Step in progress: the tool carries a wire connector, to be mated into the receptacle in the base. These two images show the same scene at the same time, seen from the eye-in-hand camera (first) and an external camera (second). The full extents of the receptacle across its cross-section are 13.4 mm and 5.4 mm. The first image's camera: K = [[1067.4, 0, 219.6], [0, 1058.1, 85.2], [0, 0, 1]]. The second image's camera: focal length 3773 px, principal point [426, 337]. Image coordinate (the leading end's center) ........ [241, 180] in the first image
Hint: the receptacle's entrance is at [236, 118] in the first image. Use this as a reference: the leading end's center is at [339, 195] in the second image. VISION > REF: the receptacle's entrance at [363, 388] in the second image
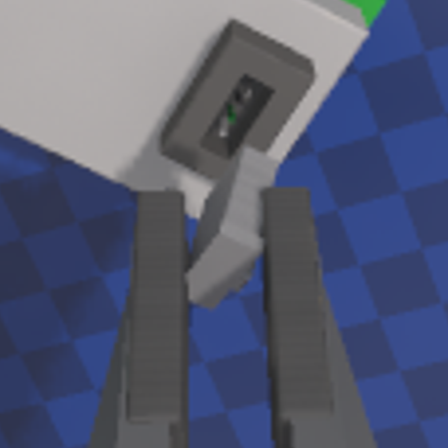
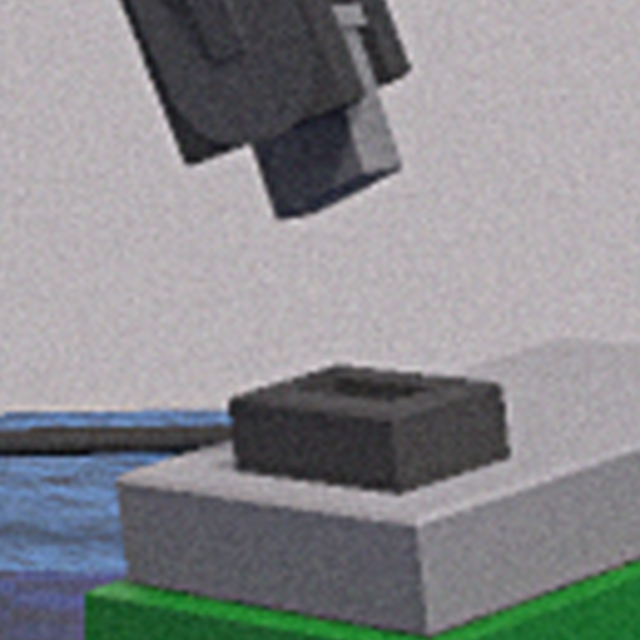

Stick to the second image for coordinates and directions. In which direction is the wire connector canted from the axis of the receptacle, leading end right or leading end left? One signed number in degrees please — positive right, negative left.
12
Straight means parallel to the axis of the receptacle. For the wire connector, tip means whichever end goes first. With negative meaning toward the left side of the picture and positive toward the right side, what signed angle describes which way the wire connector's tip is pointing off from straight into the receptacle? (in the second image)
+12°
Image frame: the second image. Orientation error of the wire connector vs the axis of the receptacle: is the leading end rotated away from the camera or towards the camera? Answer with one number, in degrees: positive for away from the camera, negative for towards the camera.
-18
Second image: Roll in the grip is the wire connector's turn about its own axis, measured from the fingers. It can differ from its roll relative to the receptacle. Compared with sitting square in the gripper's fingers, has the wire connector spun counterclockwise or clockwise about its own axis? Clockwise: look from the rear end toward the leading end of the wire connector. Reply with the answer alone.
clockwise
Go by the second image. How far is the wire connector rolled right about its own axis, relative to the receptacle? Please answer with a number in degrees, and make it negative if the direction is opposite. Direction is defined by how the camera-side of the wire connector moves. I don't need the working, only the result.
4
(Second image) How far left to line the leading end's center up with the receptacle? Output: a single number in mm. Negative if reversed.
-0.1
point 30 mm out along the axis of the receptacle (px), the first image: [242, 231]
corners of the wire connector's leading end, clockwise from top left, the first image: [244, 143], [280, 160], [237, 214], [204, 199]
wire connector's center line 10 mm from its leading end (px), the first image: [225, 238]
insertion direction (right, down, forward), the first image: [-0.01, -0.43, 0.90]
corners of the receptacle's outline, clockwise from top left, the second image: [292, 389], [335, 376], [436, 387], [392, 401]
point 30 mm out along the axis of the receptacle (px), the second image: [325, 60]
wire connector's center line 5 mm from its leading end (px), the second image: [322, 143]
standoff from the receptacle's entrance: 17.8 mm
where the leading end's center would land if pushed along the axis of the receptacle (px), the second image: [362, 389]
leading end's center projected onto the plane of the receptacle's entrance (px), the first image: [237, 118]
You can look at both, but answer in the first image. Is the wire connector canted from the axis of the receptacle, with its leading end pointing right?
yes
